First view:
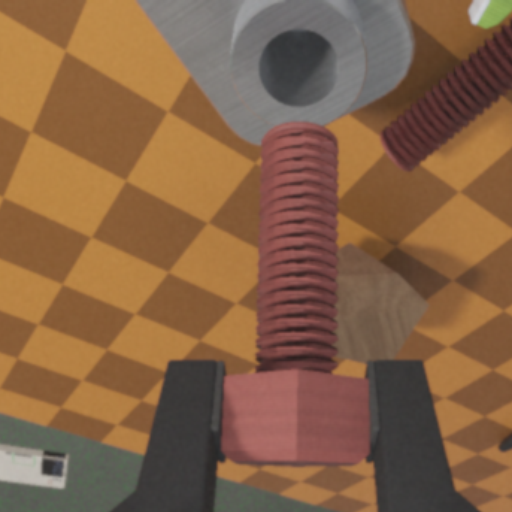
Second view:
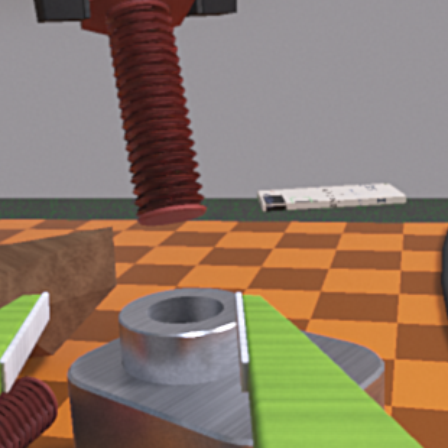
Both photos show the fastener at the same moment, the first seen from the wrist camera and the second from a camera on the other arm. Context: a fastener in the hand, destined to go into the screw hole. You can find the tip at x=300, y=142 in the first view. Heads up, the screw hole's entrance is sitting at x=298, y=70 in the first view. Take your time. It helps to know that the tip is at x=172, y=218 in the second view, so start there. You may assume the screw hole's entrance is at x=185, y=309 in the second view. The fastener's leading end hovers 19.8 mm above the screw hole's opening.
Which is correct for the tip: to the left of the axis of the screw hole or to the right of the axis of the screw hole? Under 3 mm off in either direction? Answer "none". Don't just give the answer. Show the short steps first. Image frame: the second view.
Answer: Tip at x=172, y=218, screw hole at x=185, y=309
Gap along the axis ≈ 19.8 mm
Pushed straight in, it lands at x=178, y=303
Its miss has a component of 6.5 px to the left
Scale that way ≈ 4.47 px/mm
Offset = 6.5 / 4.47 = 1.5 mm
Final answer: none
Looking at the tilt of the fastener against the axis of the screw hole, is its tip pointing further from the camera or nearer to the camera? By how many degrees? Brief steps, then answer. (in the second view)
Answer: If it were straight, the fastener would be seen about 77° from end-on
It's seen about 100° from end-on
Its back end leans 100 - 77 = 23° further from the camera, so its tip points nearer to the camera
Final answer: 23° nearer
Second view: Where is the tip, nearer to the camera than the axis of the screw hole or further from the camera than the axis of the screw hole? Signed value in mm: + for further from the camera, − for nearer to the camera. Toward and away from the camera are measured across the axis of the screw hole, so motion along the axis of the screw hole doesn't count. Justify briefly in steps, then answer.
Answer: The second view: tip at x=172, y=218, screw hole at x=185, y=309
The first view: tip at x=300, y=142, screw hole at x=298, y=70
Let g be the gap along the axis, d the offset away from the second view's camera, and s the offset to the right in the second view
s ≈ -1.5 mm
In the second view it looks 20.0 mm out along the axis: 0.94 g + 0.34 d = 20.0
In the first view it looks 13.3 mm out along the axis: 0.48 g + 0.84 d - 0.27 s = 13.3
Solving: g = 19.8 mm, d = 4.0 mm
Final answer: 4.0
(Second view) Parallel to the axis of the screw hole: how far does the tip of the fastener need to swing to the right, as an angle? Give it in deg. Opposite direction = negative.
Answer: -6
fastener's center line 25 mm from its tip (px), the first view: x=298, y=259
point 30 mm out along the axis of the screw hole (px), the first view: x=299, y=155
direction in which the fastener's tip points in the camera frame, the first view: [0.02, -0.98, 0.22]
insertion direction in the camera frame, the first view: [0.00, -0.81, 0.59]
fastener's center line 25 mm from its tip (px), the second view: x=154, y=112
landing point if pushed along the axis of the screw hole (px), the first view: x=299, y=88
